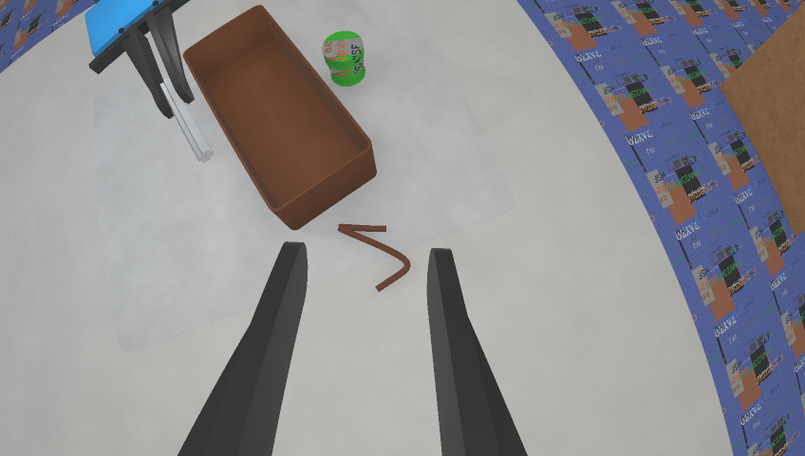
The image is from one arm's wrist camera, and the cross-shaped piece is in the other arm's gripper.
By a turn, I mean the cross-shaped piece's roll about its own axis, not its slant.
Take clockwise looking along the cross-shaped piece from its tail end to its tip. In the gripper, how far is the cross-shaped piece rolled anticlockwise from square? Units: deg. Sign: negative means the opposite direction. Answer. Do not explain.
+27.9

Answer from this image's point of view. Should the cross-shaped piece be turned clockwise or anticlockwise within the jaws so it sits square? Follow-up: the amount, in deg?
anticlockwise, 27.9°
